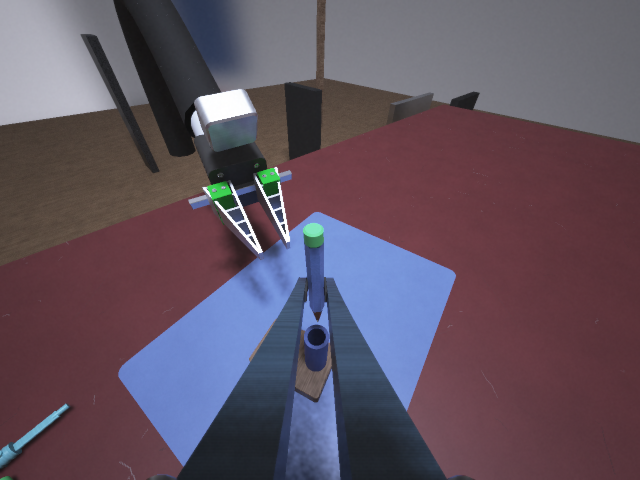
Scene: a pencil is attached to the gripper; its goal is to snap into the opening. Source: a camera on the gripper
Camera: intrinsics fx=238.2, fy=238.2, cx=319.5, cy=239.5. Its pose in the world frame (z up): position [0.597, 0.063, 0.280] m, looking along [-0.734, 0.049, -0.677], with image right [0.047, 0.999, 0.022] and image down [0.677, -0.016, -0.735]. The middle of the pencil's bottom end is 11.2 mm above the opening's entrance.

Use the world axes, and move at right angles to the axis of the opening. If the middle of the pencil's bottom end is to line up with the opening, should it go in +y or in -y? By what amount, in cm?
0.11 cm -y
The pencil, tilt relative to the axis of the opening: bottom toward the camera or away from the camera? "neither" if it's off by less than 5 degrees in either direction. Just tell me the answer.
neither
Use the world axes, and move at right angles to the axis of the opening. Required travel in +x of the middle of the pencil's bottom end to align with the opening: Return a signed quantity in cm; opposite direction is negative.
0.61
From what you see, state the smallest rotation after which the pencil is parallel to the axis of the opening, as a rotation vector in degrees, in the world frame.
[-2, 0, 0]
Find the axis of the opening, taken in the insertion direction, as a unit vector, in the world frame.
[0.00, 0.00, -1.00]
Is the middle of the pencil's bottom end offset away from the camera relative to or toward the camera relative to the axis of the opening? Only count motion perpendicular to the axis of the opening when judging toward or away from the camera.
away
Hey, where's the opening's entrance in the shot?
(316, 336)
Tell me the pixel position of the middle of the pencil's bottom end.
(317, 321)
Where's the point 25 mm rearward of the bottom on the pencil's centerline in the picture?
(316, 303)
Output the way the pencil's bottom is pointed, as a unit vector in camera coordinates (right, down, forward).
[0.02, 0.73, 0.69]
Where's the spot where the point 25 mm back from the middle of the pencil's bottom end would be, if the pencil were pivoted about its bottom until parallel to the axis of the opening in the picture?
(318, 303)
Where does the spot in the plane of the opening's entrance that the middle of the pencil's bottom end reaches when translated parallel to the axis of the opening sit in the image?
(317, 328)
